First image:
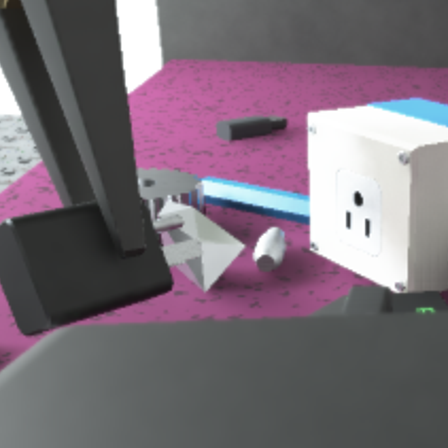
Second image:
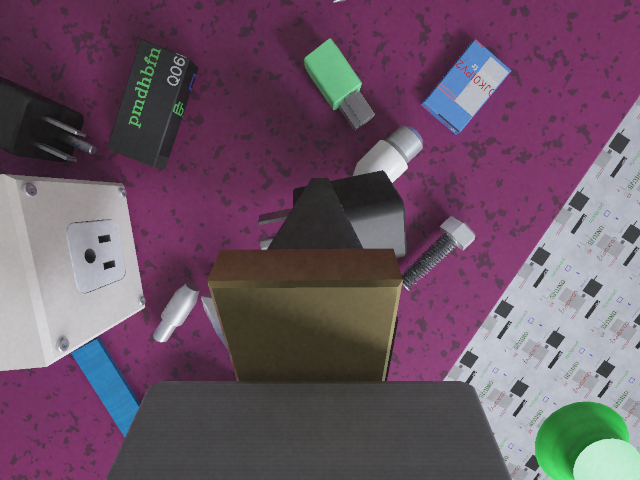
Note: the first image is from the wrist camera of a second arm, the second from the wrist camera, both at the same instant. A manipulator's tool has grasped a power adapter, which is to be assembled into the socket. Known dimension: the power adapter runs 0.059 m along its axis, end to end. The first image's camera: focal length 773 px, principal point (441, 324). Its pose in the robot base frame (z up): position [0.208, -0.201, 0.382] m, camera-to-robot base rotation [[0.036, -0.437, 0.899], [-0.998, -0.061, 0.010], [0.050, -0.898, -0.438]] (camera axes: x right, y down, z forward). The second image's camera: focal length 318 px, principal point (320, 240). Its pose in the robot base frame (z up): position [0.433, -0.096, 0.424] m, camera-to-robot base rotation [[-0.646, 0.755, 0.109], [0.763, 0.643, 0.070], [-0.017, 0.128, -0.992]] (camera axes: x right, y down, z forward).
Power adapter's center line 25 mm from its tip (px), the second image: (317, 226)
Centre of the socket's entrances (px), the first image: (357, 212)
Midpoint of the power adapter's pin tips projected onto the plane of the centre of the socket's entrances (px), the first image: (358, 199)
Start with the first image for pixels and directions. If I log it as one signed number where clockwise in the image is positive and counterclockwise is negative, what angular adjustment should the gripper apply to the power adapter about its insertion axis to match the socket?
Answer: 28°
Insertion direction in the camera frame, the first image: [0.72, -0.27, 0.64]
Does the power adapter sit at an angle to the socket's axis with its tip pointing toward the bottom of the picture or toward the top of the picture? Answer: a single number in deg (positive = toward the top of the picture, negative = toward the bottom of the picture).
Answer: +2
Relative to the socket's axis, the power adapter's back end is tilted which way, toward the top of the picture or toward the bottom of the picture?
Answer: Down
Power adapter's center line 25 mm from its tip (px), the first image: (120, 253)
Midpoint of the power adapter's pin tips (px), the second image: (262, 238)
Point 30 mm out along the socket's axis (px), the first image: (298, 226)
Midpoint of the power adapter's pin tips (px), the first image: (186, 236)
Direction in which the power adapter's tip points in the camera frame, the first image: [0.65, -0.30, 0.70]
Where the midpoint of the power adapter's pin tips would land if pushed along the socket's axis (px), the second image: (90, 255)
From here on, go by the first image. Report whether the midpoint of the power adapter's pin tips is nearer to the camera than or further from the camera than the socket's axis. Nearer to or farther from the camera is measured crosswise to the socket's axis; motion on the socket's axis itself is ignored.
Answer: Nearer
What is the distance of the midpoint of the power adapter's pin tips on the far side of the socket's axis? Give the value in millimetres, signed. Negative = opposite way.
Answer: -2
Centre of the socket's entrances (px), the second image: (99, 253)
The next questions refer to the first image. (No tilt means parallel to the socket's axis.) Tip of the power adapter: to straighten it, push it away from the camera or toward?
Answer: Toward
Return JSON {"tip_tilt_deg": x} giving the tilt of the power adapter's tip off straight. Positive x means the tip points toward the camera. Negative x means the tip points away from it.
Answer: {"tip_tilt_deg": -5}
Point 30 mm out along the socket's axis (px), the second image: (162, 247)
